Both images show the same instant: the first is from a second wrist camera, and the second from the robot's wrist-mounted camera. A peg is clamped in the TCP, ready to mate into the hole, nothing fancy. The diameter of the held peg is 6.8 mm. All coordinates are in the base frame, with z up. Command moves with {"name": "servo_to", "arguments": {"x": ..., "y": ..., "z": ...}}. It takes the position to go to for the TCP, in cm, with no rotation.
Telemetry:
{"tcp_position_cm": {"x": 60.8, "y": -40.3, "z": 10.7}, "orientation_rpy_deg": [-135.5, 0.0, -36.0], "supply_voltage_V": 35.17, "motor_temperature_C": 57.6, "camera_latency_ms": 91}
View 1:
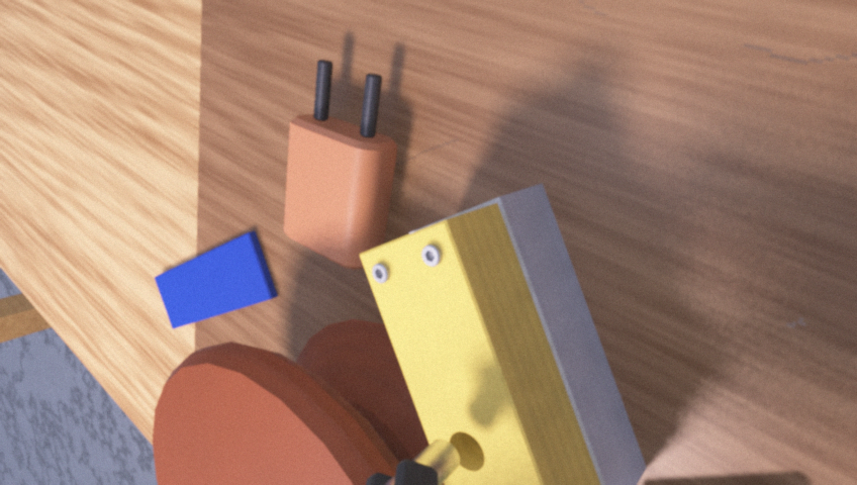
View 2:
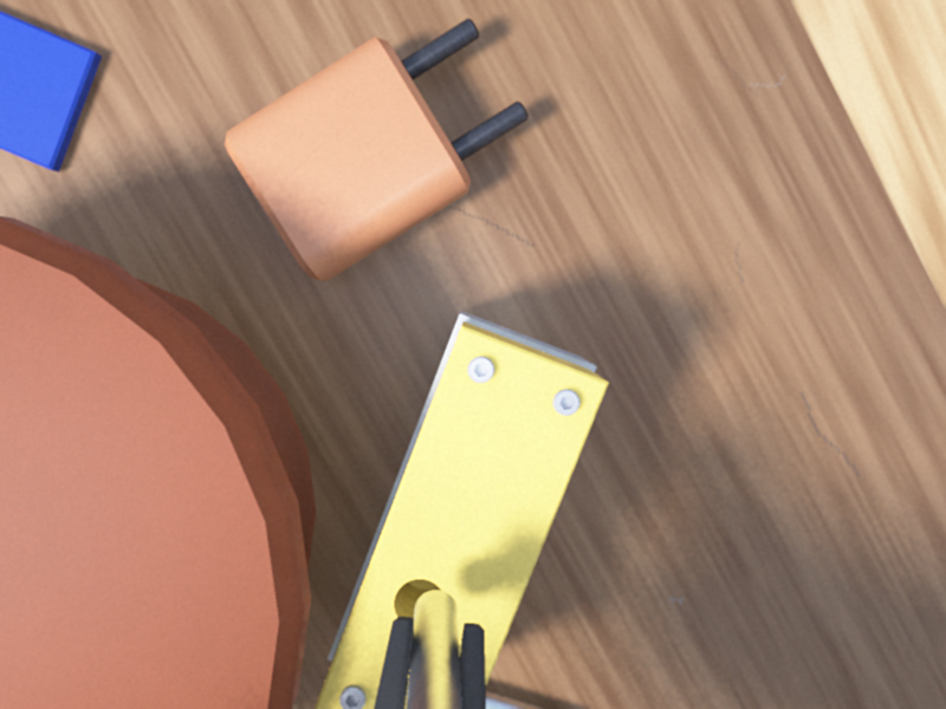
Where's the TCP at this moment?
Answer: {"x": 60.8, "y": -40.3, "z": 10.7}
